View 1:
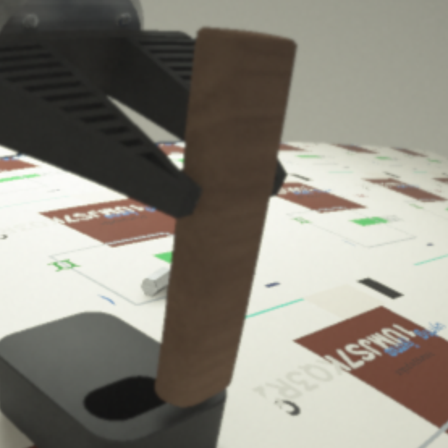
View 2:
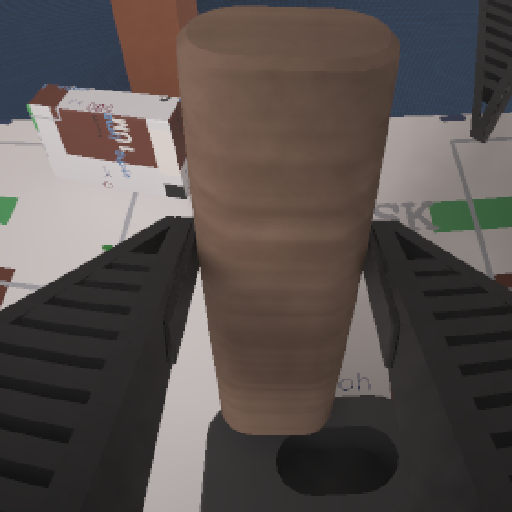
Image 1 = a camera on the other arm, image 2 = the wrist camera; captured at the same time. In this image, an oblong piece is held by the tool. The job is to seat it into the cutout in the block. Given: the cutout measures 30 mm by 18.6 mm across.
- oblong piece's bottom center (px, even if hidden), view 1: (193,385)
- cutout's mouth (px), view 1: (128,397)
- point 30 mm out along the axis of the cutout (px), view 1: (135,308)
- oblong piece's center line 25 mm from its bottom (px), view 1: (206,315)
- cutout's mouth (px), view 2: (337,460)
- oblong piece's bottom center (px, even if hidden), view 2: (276,409)
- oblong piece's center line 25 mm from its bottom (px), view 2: (277,364)
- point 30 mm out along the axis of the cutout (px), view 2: (344,426)
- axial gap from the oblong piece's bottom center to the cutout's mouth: 6 mm
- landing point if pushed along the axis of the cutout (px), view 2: (277,416)
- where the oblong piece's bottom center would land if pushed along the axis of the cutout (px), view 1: (191,401)
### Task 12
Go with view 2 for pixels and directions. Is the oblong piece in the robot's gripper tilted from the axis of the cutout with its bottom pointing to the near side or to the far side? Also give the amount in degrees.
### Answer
near side, 4°
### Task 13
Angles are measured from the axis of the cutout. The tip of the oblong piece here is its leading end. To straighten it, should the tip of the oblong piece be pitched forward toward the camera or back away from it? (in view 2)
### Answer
The tip should be pitched back away from the camera.
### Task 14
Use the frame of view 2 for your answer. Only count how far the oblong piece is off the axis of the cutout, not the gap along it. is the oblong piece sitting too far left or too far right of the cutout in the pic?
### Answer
too far left
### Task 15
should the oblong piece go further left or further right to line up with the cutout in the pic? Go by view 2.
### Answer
further right
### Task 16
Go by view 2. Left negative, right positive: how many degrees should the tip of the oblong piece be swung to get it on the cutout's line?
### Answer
4°
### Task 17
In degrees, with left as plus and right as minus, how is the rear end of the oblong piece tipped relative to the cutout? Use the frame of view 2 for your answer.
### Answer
-4°
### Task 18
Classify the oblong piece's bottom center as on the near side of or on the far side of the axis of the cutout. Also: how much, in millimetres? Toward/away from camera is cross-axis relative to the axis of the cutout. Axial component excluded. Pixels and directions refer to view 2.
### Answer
far side, 13 mm
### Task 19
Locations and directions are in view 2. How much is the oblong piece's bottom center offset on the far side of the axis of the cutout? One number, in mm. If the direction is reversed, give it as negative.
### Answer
13
